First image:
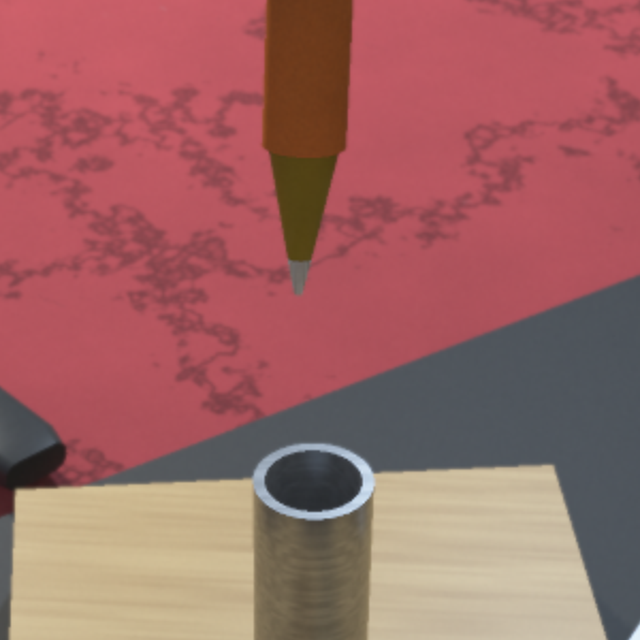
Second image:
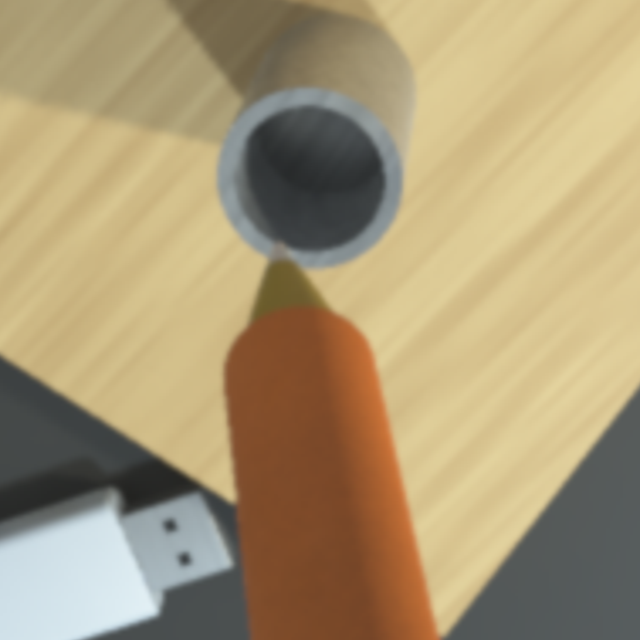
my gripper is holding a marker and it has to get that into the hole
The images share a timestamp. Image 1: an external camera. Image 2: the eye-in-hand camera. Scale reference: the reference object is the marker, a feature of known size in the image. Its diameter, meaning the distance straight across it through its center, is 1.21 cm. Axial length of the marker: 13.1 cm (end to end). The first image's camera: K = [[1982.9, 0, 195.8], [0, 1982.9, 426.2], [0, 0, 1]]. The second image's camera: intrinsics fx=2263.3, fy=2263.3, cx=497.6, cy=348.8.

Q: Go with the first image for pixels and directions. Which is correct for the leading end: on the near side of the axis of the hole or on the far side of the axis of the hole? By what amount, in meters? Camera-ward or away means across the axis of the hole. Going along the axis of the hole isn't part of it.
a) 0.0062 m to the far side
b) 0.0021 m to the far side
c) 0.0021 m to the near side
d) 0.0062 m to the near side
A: c
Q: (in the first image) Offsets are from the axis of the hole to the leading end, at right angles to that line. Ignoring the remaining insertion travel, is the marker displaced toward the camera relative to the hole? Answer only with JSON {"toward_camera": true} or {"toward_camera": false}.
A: {"toward_camera": true}
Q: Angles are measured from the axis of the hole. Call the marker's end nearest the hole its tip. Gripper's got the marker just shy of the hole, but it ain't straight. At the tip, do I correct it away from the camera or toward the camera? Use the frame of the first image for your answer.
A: Away
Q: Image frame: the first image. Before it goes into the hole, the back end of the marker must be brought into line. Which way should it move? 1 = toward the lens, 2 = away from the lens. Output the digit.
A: 1
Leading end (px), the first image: [298, 293]
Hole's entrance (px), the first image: [313, 480]
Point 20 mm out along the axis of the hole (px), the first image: [315, 378]
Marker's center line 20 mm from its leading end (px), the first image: [303, 162]
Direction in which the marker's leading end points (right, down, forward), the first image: [-0.02, 0.91, 0.41]
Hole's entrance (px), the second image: [309, 179]
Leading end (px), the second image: [278, 248]
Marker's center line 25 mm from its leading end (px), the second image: [302, 390]
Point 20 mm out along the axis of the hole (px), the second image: [293, 233]
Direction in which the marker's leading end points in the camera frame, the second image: [-0.16, -0.48, 0.86]
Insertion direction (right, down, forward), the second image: [0.00, -0.32, 0.95]
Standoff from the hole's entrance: 0.0369 m
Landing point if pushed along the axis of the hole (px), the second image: [311, 147]
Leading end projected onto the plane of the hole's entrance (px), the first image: [296, 488]
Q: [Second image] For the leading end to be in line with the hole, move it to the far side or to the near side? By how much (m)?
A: Far side, 0.0033 m
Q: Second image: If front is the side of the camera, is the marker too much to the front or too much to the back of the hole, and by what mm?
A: Too much to the front, 3.3 mm.
